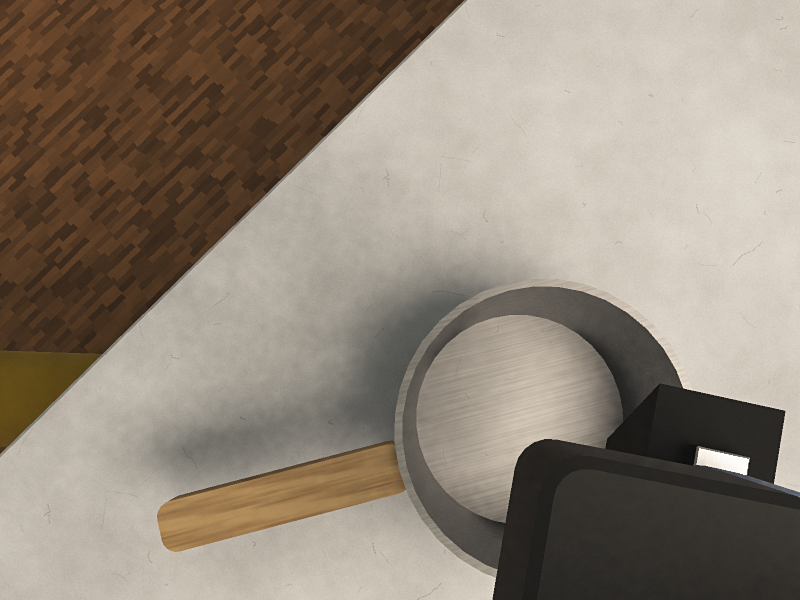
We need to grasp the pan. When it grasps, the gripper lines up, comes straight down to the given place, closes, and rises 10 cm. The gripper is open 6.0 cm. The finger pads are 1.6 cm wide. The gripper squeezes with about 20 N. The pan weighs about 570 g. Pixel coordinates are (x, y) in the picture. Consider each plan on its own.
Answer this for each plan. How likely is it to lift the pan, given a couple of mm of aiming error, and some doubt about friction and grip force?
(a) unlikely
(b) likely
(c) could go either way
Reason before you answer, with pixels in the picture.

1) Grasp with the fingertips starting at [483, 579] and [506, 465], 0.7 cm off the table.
Way in: clear.
The fingers overlap it by 6.2 cm from their tips.
Width at the pads: 1.2 cm
Once gripped, the pads press on it about 5° from head-on.
Weight: about 570 g
Center of mass: [516, 425], 5.8 cm horizontally from the middle of where it's gripped
The pads can hold that.
Answer: b

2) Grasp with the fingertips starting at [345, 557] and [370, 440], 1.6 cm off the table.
Way in: a finger hits the pan at [382, 445].
Answer: a
